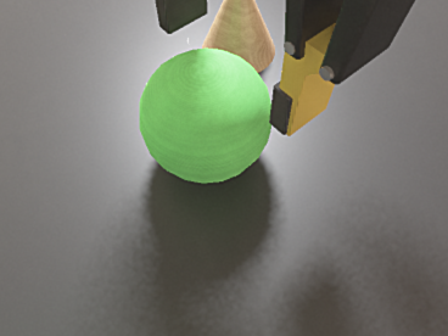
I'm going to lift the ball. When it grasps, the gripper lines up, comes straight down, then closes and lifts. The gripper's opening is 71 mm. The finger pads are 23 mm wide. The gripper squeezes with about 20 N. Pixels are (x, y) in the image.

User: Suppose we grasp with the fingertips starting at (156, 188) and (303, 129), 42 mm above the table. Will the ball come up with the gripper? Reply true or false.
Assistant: false
